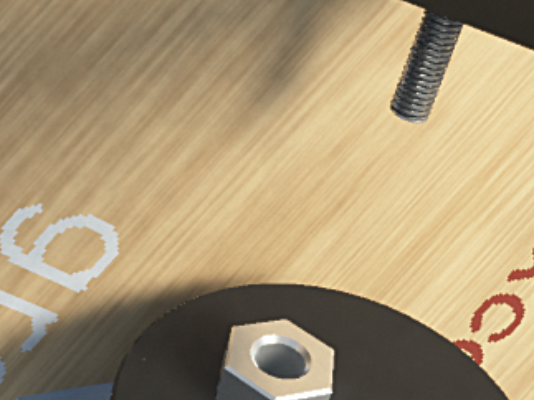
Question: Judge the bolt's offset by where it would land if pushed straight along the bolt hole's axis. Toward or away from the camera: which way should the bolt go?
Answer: Toward the camera
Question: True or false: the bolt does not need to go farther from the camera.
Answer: True
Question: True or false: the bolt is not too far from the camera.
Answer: False
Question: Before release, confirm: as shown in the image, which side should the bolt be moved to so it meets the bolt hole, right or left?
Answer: Left
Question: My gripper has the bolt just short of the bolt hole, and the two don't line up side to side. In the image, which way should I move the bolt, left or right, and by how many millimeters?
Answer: Left, 7 mm
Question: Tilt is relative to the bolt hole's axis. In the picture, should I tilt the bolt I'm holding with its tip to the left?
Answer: No
